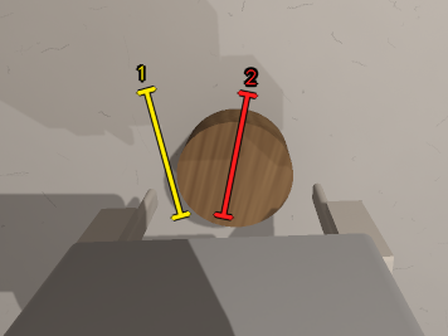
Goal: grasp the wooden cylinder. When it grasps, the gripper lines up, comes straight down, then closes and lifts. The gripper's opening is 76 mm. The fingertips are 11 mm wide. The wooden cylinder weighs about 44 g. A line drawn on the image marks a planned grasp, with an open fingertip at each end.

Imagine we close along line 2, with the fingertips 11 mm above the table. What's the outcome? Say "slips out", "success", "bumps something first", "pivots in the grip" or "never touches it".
success
